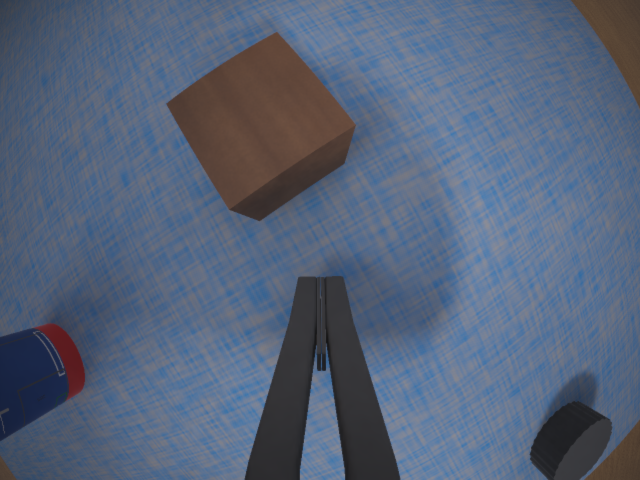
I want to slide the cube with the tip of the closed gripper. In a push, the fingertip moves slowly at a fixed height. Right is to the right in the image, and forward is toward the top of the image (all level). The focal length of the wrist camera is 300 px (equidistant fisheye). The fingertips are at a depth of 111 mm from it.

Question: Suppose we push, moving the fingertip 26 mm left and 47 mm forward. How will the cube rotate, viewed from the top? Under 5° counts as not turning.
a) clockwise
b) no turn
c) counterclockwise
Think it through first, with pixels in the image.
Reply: The push goes from (320, 287) to (253, 163).
In the image, it goes mostly up.
The center of mass is at (265, 134). Projected to the push's height, it's at (269, 142).
The push's line passes left of the center of mass.
Pushing up, left of the center of mass, turns it clockwise.
Answer: a
